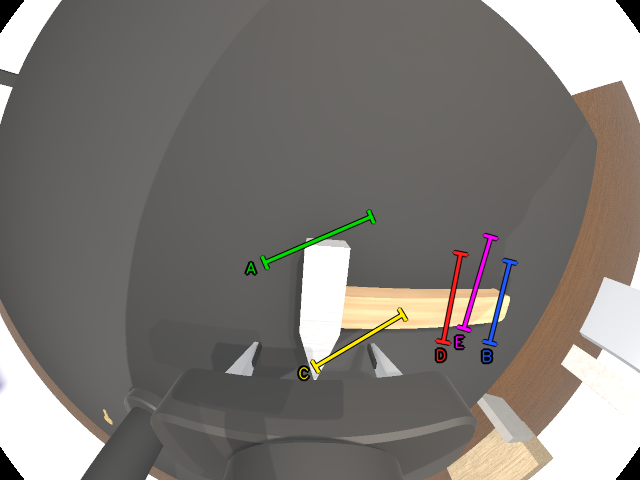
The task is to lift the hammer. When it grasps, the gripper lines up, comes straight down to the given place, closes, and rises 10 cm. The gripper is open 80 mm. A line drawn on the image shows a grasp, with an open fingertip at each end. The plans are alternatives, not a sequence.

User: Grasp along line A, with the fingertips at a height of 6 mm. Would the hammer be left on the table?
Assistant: Yes.

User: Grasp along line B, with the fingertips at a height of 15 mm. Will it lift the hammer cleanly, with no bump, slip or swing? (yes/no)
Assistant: no
